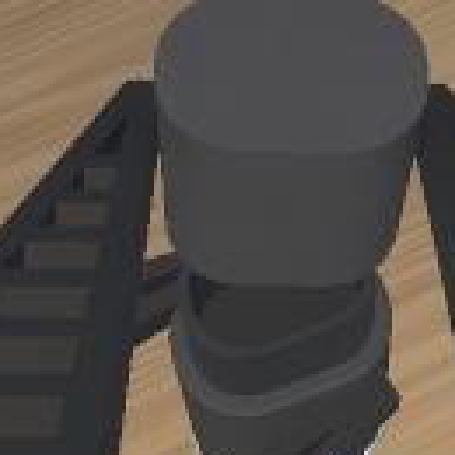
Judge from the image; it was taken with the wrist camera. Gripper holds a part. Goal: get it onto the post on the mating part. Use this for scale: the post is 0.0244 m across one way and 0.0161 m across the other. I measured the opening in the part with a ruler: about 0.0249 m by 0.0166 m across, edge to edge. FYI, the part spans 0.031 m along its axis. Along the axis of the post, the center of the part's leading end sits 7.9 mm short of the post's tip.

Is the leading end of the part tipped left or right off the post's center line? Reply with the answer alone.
left

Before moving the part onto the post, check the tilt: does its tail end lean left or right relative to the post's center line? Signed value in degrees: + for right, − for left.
4

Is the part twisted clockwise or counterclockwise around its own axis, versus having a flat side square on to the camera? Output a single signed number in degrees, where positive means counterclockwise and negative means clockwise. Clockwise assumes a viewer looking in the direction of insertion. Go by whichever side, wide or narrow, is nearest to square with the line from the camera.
4

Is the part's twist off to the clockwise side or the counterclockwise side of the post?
clockwise

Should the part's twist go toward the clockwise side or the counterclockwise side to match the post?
counterclockwise

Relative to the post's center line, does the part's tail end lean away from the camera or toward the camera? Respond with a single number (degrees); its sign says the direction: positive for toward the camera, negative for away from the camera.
-2

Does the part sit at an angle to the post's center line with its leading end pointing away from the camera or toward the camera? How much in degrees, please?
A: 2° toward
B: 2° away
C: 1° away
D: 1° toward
A

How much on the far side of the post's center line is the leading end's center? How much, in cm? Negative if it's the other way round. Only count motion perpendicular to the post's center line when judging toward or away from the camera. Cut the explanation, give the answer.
0.51

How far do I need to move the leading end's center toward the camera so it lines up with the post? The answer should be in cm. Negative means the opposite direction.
0.51
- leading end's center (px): [281, 213]
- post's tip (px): [276, 280]
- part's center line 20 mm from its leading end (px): [288, 125]
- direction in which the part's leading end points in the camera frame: [-0.04, 0.52, 0.85]
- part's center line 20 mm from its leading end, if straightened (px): [275, 132]
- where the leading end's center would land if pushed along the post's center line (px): [283, 240]
